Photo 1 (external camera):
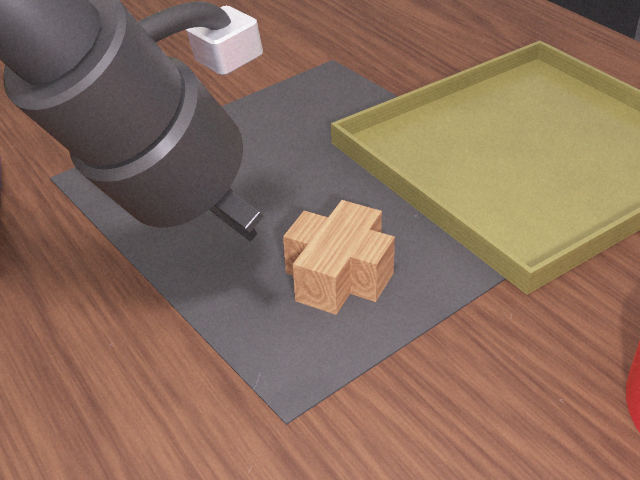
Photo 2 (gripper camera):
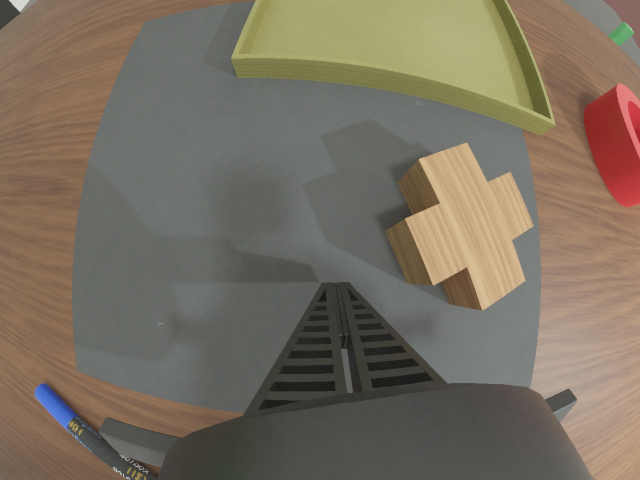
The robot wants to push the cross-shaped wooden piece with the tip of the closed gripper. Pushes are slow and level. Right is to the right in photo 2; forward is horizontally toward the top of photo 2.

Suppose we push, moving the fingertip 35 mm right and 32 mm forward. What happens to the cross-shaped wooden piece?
It slides, and turns clockwise by about 10° (seen from above).

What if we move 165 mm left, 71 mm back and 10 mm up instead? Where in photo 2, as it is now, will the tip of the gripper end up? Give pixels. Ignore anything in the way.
[63, 387]

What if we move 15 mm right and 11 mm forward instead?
[367, 265]

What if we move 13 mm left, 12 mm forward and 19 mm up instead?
[306, 260]

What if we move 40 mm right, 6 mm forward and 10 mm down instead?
[409, 274]
